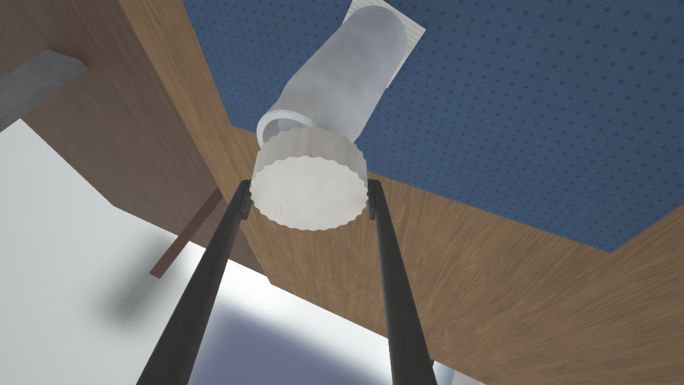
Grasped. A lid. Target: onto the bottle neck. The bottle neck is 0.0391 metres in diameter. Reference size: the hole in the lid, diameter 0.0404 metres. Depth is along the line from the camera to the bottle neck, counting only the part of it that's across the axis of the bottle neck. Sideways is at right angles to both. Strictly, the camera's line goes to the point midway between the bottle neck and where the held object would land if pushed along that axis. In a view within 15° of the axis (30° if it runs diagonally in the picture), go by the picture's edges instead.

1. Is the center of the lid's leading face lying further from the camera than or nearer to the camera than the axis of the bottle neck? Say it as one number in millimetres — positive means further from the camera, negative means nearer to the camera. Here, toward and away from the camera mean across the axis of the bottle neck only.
-6
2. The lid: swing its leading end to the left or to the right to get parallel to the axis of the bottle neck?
Right
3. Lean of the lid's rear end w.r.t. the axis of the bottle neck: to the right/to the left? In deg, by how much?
20° right
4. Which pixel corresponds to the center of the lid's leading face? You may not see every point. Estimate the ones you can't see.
(311, 169)
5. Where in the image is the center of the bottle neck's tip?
(294, 149)
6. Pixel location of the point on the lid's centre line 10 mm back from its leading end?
(310, 188)
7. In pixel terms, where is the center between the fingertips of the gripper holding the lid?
(311, 184)
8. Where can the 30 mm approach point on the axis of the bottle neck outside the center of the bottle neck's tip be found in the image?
(260, 195)
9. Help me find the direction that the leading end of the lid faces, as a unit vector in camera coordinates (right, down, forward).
[0.00, -0.77, 0.64]
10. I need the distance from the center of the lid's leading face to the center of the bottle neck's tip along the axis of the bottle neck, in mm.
10
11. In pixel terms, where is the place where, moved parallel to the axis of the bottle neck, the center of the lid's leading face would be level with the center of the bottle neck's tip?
(320, 155)
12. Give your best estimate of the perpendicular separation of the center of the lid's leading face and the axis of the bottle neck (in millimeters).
12
